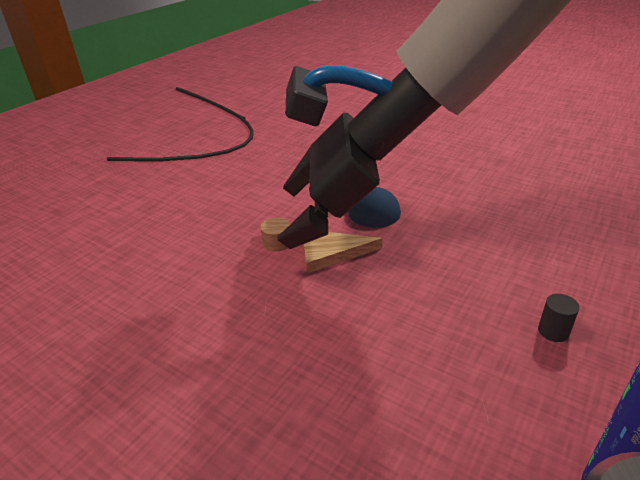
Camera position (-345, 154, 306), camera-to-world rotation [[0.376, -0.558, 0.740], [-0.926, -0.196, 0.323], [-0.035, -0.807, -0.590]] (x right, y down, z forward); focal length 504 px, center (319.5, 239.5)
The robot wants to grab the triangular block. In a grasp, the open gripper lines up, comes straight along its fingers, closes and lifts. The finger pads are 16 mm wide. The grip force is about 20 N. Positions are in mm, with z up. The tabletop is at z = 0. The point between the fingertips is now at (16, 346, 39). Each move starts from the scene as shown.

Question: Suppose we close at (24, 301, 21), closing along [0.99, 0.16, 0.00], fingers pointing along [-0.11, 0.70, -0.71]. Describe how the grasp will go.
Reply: A finger catches its edge, and pushes it aside.

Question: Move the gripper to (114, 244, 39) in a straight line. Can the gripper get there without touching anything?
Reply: Yes

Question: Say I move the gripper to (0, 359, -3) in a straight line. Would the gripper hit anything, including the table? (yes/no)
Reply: yes
